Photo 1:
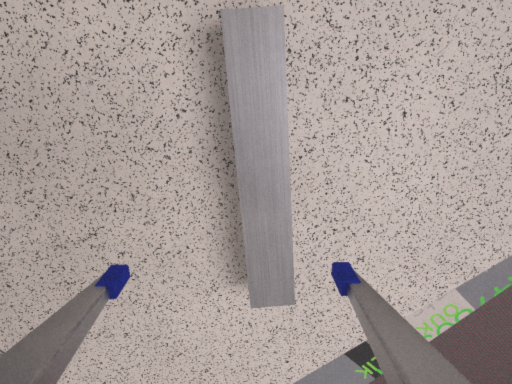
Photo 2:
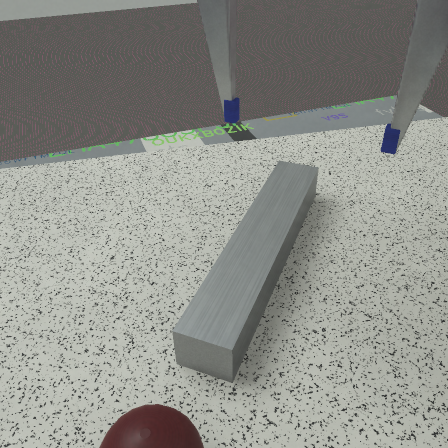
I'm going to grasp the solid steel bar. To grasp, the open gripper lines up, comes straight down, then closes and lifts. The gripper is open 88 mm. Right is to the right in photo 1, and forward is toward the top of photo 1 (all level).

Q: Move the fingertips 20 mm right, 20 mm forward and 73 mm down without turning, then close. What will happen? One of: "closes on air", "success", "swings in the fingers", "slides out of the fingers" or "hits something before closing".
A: success
